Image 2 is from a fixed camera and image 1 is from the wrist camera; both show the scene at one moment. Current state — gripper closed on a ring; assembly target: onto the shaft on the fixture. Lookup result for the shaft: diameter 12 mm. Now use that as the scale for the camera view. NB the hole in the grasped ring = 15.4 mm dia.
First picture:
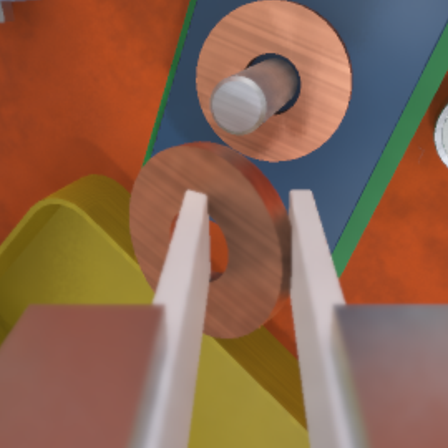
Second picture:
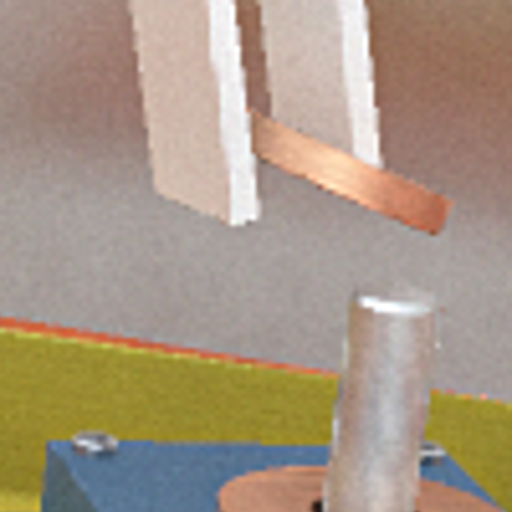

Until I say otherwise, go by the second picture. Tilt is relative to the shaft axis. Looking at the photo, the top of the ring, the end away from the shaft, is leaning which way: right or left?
right
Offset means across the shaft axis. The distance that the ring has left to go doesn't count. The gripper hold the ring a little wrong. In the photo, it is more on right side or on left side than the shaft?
Left side
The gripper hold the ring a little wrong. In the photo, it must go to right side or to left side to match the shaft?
Right side
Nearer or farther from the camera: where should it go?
nearer
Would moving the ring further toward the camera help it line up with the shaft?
Yes
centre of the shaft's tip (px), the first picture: (236, 106)
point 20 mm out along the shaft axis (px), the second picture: (417, 144)
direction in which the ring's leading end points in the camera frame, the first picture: [0.60, -0.27, 0.76]
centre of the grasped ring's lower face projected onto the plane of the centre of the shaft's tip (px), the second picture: (294, 241)
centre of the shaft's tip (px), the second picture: (397, 294)
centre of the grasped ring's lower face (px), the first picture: (214, 237)
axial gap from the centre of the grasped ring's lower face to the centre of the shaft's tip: 9.1 mm
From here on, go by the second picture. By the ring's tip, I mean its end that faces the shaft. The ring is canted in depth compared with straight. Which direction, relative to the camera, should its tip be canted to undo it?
Away from the camera
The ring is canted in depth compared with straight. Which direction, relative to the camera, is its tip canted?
Toward the camera
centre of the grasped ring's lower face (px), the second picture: (302, 176)
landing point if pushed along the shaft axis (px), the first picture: (227, 221)
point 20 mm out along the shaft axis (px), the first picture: (203, 128)
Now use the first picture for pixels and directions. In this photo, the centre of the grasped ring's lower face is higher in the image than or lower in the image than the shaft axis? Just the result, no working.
lower
